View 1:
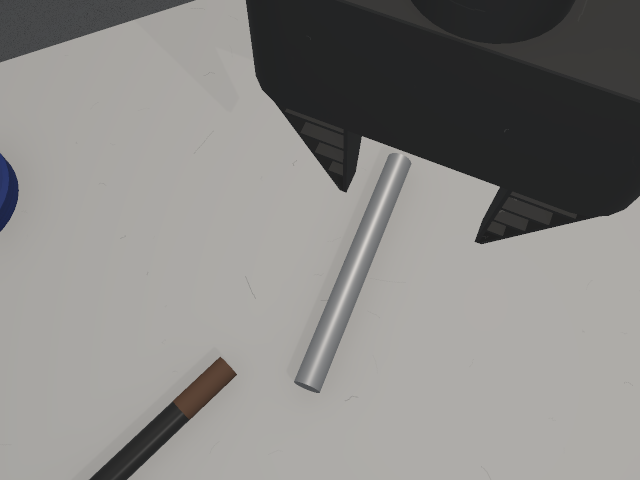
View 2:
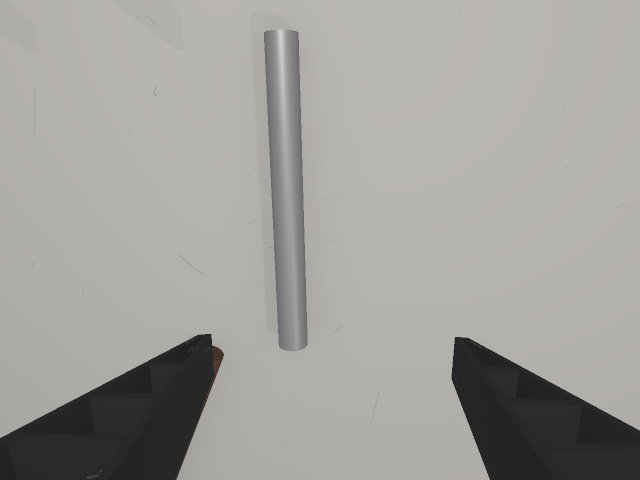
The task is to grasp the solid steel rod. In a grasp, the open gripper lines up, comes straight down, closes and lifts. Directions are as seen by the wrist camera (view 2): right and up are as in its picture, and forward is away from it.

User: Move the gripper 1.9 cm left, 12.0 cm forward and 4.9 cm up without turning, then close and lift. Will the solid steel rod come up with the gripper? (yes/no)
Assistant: no
